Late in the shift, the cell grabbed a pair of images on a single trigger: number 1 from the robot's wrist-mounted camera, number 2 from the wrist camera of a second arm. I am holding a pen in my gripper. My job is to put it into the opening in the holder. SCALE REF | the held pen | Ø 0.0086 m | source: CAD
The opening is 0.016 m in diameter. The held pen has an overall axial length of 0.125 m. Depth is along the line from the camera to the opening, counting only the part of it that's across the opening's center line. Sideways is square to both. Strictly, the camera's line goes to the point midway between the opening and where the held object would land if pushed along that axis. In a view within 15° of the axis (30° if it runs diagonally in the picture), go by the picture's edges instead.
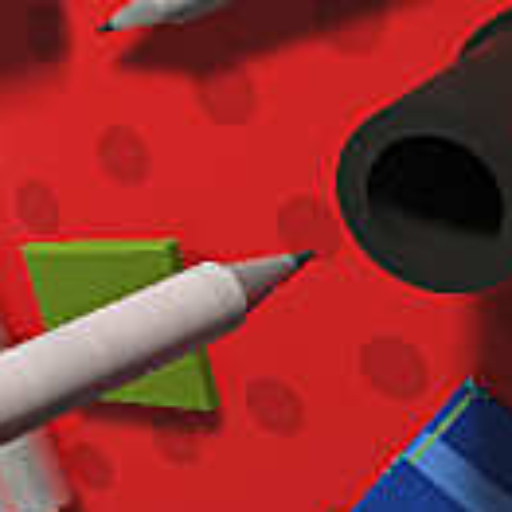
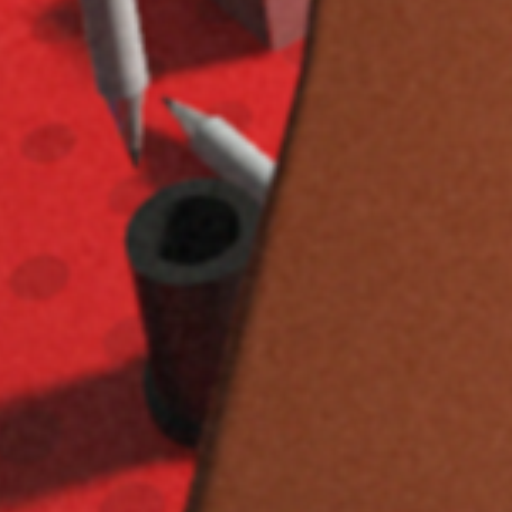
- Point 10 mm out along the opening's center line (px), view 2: (186, 187)
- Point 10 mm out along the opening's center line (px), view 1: (392, 231)
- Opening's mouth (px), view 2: (193, 229)
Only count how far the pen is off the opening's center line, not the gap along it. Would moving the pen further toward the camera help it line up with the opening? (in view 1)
Yes
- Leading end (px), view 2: (136, 166)
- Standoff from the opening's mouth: 6 mm
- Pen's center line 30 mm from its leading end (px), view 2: (108, 14)
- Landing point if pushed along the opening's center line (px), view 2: (141, 193)
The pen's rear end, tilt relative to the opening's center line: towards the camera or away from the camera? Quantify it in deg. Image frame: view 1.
Away, 6.0°
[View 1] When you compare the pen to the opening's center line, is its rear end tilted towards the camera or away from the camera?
Away
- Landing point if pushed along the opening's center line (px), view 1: (337, 234)
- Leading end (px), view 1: (311, 253)
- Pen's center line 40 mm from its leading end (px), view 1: (61, 370)
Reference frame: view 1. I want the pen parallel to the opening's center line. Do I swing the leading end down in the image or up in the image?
Up
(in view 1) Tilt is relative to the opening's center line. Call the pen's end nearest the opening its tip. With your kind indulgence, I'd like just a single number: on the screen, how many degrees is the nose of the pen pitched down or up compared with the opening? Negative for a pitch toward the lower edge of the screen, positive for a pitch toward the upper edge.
-8.4°
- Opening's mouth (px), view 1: (432, 200)
